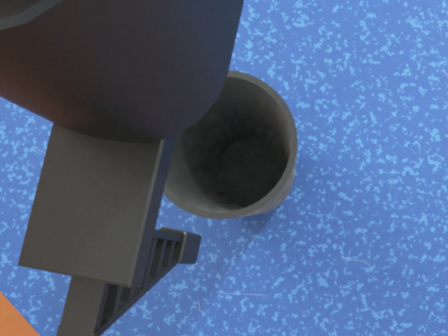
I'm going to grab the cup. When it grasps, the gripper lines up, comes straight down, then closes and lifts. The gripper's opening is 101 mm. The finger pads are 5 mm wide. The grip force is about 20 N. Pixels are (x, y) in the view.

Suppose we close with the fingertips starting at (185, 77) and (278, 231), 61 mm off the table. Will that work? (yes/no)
yes
